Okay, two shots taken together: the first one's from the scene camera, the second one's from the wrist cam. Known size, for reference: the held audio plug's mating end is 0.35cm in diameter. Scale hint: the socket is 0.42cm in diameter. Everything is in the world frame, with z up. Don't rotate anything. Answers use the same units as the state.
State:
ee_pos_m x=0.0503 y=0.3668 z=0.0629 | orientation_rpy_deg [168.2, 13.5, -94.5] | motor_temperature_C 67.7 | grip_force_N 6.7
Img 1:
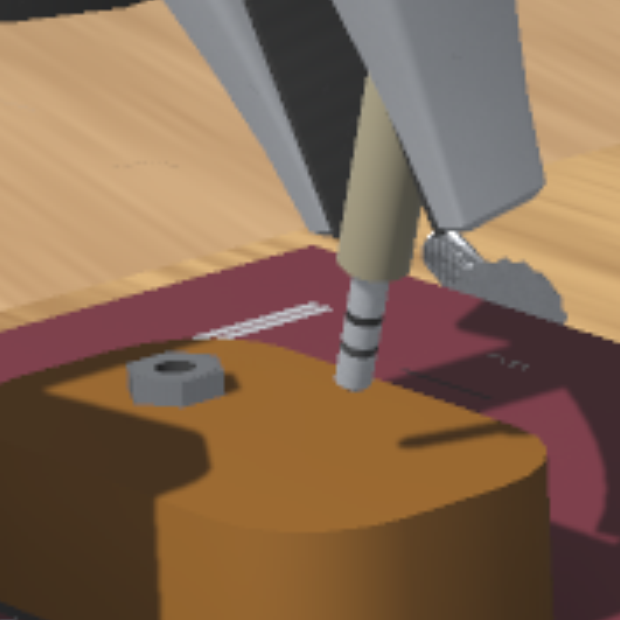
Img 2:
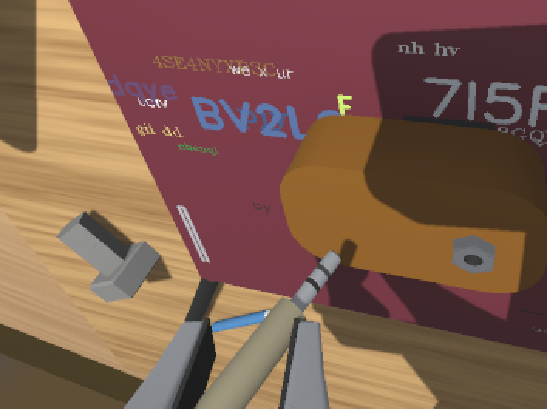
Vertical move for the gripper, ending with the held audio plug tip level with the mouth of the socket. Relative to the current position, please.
x=0.0000 y=0.0000 z=-0.0053
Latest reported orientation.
[168.2, 13.5, -94.5]
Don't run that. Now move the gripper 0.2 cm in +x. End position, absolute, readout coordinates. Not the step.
x=0.0523 y=0.3668 z=0.0629
